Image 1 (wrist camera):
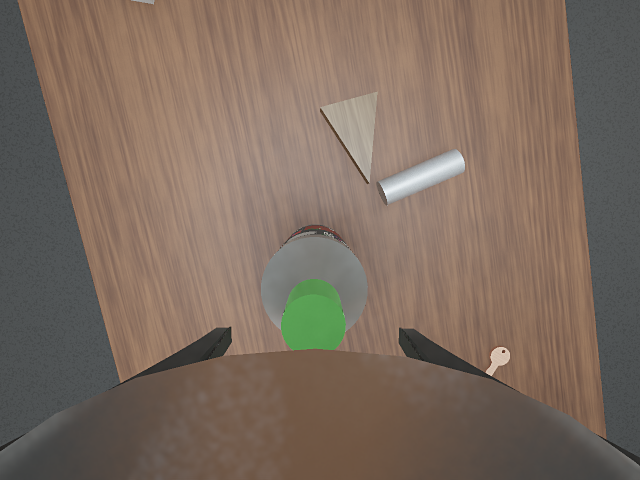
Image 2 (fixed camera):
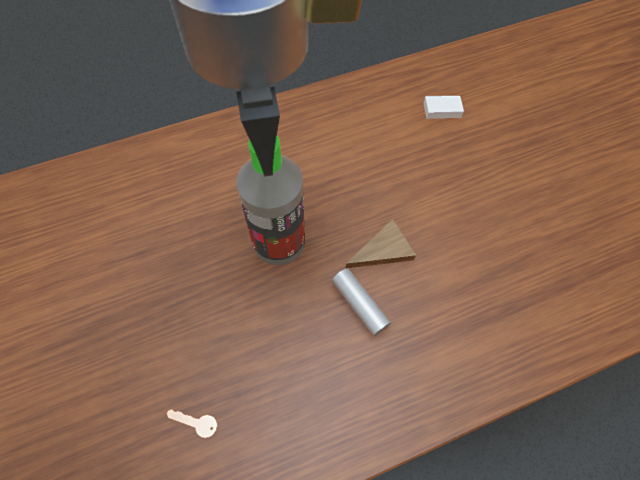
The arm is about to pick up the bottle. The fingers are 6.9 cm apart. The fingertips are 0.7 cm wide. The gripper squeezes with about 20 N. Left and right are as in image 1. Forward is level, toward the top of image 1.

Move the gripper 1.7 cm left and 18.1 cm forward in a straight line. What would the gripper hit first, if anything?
Nothing
